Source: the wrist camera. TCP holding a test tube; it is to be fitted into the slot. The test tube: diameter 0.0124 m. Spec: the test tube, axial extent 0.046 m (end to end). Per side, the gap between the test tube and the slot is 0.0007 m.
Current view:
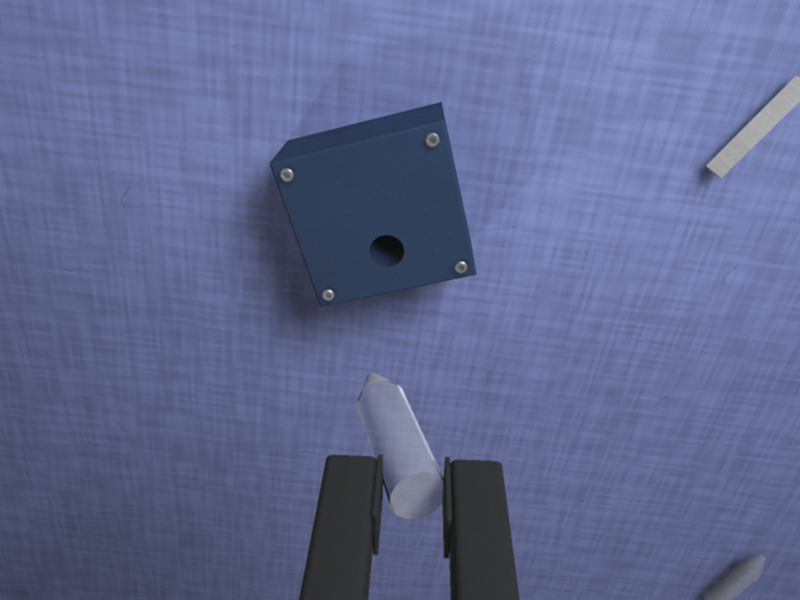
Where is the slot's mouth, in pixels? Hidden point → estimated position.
(387, 251)
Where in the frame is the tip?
(371, 377)
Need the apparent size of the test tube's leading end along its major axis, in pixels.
11
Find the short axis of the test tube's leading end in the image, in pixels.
9
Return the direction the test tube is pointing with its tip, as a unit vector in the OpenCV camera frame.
[-0.25, -0.42, 0.87]
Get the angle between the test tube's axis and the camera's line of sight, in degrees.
34.7
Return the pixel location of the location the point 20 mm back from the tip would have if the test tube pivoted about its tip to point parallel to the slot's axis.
(365, 426)
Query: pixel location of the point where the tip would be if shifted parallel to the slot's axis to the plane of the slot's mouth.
(388, 248)
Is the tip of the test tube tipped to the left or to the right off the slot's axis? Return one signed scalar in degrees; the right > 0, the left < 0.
-16.2
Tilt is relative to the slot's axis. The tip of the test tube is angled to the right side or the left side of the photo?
It is angled to the left side.
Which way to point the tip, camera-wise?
Toward the camera.
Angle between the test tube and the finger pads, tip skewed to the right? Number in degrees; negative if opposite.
-16.9
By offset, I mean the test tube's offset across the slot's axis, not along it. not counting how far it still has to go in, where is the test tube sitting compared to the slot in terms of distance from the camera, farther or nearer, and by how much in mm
nearer, 1.2 mm
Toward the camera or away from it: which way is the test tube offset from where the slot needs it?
Toward
